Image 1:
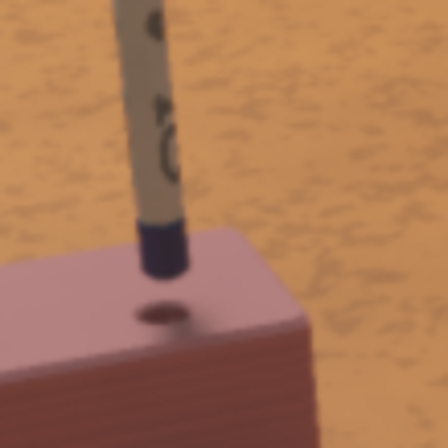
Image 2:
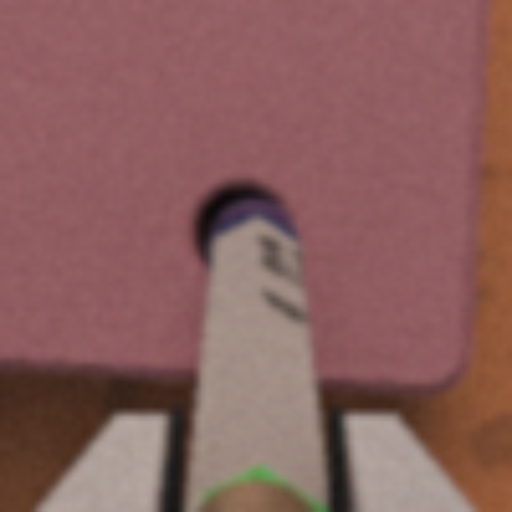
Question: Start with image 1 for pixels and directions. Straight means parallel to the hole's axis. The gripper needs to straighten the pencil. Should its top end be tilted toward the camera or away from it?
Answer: away
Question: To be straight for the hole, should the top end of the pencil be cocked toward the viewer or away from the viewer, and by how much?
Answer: Away from the viewer, 3°
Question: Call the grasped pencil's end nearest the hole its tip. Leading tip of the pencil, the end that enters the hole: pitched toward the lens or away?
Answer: Away
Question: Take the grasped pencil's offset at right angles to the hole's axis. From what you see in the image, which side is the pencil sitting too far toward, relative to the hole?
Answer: The right
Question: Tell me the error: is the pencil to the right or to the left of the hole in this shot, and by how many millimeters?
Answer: To the right, 1.3 millimeters
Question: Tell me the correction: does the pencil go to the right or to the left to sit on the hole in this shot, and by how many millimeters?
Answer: To the left, 1.3 millimeters
